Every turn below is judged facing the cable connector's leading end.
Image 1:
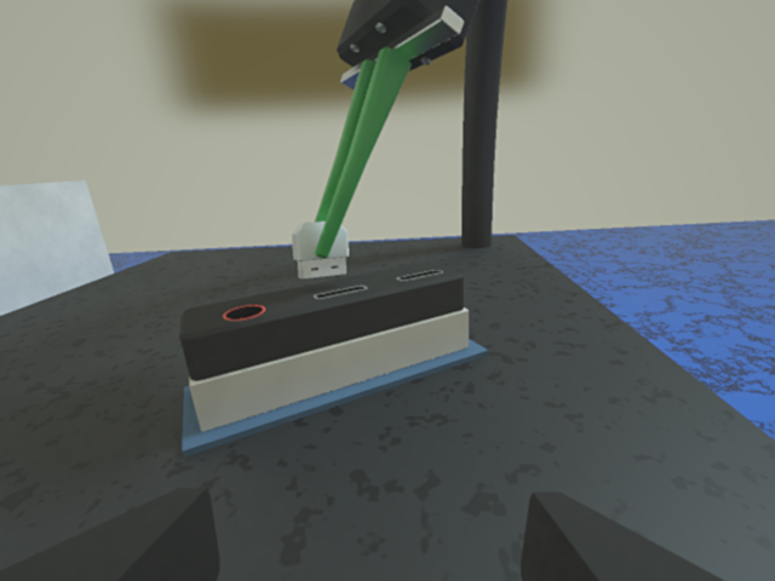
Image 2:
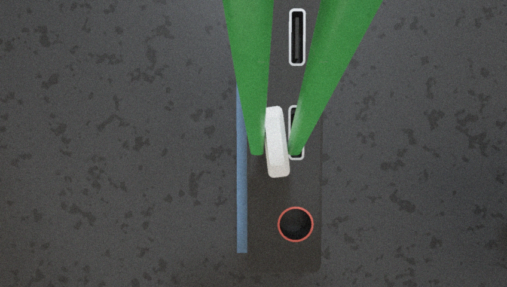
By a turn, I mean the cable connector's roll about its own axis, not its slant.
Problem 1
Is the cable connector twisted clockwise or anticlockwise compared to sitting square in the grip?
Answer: Clockwise
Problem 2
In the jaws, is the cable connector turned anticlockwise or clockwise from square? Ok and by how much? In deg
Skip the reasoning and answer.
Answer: Clockwise, 6.8 deg
